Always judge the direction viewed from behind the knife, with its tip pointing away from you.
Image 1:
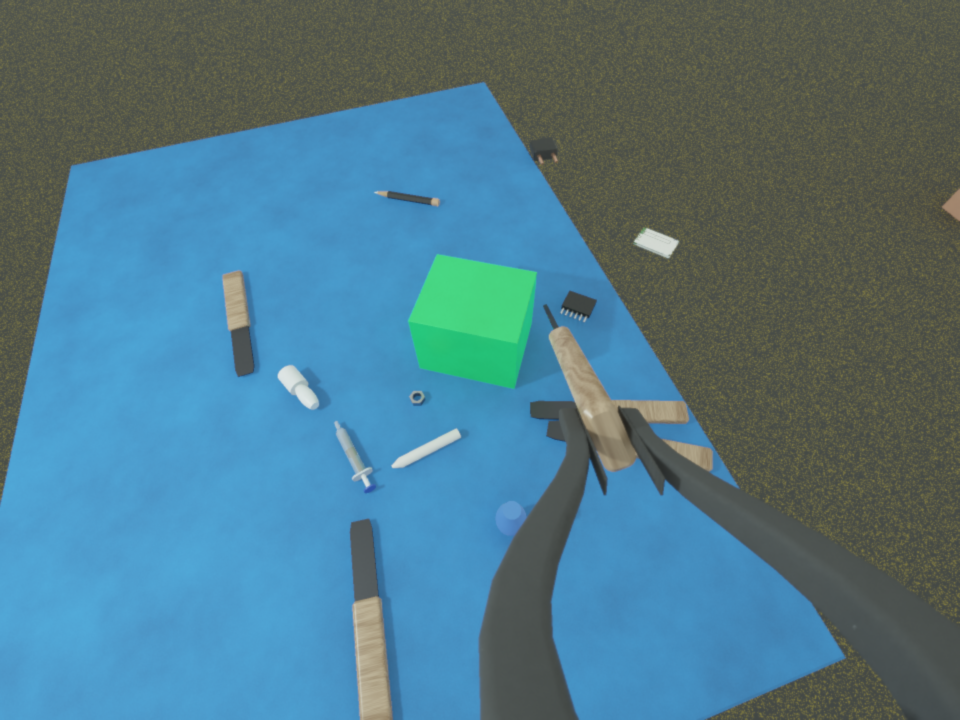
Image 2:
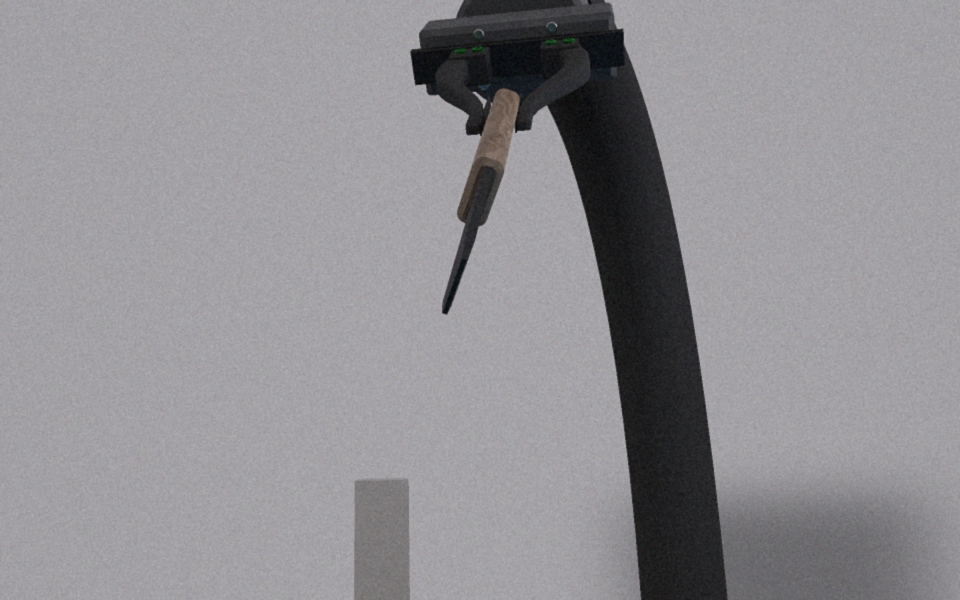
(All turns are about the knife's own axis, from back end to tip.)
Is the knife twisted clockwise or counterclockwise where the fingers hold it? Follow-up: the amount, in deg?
25° counterclockwise
